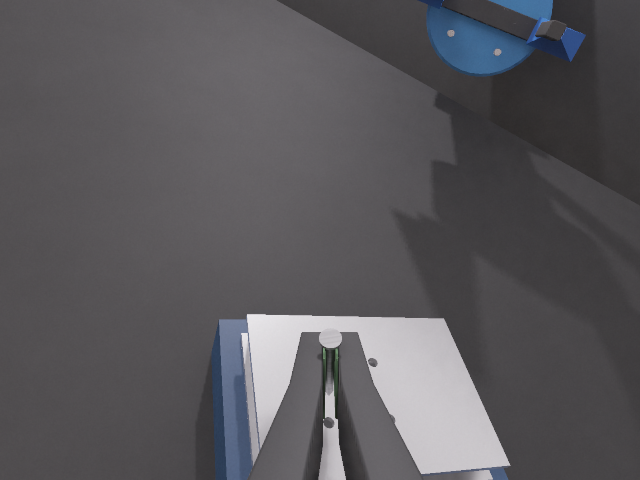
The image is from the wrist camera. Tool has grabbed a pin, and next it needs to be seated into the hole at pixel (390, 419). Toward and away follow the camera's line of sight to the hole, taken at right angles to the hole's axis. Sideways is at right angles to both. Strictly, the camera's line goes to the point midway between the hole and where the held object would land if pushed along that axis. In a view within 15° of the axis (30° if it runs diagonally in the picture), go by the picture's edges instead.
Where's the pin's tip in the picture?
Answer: (328, 395)

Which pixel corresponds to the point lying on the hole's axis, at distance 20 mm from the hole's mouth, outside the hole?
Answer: (413, 388)

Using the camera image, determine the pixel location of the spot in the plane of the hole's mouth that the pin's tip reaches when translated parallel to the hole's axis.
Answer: (324, 403)

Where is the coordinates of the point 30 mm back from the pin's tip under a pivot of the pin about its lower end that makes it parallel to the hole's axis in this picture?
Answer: (359, 341)

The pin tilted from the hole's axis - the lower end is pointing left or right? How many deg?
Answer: right, 11°

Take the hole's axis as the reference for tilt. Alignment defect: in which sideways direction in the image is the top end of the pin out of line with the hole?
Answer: Left

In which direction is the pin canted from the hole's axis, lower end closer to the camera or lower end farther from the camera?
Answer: farther

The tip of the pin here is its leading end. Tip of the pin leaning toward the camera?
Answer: No
